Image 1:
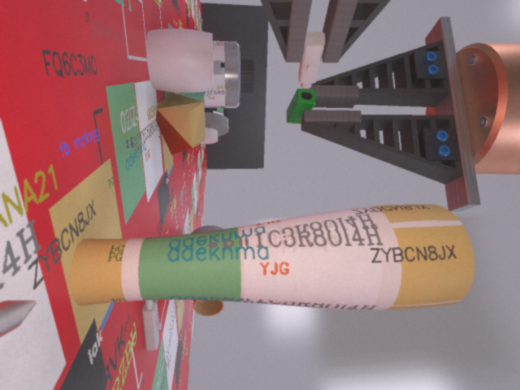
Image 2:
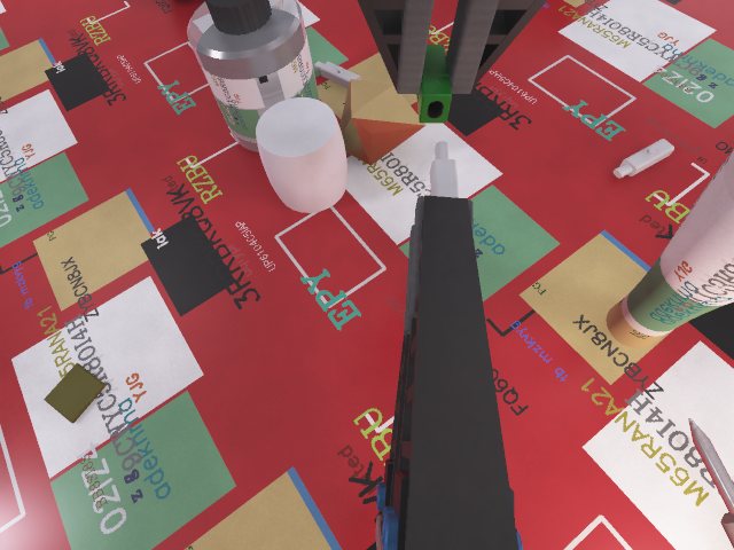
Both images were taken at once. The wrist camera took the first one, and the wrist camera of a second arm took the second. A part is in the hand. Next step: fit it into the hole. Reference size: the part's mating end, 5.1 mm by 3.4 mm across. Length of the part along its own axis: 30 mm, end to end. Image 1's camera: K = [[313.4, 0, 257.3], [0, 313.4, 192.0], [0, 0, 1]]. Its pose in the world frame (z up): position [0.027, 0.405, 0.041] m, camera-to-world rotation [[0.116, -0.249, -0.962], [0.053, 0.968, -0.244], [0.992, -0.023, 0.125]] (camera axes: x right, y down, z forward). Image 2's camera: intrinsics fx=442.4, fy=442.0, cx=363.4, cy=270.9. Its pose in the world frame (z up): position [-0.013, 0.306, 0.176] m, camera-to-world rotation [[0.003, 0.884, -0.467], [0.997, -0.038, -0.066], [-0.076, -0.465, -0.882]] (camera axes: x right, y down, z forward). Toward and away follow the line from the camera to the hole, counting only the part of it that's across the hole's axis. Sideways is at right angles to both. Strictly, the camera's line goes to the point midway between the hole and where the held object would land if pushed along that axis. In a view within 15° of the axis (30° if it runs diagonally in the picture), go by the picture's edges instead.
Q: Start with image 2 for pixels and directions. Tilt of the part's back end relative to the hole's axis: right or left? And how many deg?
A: left, 2.3°

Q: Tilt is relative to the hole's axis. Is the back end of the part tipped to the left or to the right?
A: left

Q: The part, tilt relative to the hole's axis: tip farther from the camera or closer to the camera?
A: closer

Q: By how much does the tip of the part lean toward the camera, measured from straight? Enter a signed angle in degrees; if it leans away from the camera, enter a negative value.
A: 11.2°

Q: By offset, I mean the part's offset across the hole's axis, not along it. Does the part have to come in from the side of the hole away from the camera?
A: Yes

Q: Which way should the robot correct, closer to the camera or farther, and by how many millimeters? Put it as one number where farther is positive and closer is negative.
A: -3.9 mm

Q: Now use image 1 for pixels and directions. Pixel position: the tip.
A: [305, 85]

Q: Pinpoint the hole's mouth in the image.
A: [306, 95]

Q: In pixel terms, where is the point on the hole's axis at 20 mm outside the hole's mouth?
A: [320, 71]

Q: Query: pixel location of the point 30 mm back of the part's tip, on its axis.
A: [314, 39]

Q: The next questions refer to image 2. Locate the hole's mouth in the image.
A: [435, 110]

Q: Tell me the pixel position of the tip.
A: [441, 146]

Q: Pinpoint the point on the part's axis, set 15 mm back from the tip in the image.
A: [444, 195]

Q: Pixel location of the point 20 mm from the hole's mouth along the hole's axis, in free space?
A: [441, 162]

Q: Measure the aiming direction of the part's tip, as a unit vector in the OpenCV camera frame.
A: [-0.01, -0.95, 0.32]

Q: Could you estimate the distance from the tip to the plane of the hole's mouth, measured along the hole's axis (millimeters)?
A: 10.3 mm

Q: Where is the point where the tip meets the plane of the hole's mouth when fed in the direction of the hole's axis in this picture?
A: [437, 120]

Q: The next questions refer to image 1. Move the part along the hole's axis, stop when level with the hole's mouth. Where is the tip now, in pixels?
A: [299, 97]
